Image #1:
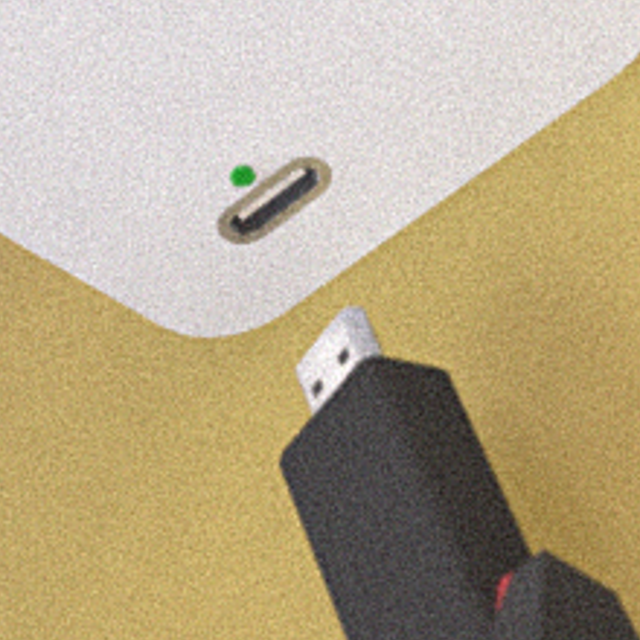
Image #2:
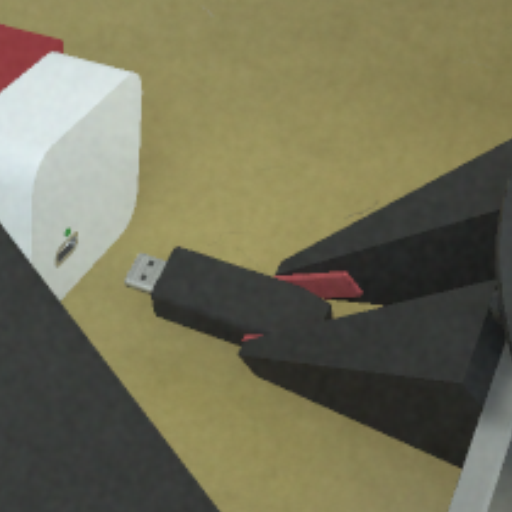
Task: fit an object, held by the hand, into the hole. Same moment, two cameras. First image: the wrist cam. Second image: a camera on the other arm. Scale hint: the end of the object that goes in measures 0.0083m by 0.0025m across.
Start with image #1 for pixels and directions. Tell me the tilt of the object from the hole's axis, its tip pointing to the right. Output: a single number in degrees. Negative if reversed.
0
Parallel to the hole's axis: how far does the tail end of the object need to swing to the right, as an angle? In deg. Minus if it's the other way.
0
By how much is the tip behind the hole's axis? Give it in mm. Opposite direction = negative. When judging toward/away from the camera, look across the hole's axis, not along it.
-0.6
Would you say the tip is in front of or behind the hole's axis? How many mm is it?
0.6 mm in front
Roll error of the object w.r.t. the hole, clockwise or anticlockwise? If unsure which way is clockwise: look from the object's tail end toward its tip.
Anticlockwise
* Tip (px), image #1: x=329, y=340
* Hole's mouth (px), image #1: x=274, y=201
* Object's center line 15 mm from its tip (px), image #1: x=397, y=502
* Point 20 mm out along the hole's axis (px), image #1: x=356, y=397
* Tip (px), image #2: x=132, y=269
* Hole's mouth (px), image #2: x=66, y=249
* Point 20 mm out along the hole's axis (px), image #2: x=156, y=279
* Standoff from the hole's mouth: 14.8 mm
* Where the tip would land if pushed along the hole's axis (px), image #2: x=66, y=246
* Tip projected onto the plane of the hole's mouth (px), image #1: x=269, y=197
